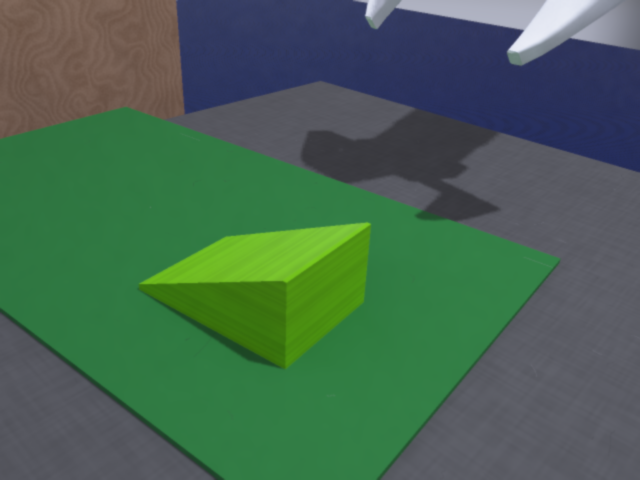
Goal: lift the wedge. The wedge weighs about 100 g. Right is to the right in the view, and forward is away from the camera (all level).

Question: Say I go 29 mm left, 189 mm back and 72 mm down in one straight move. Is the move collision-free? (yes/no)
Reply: no
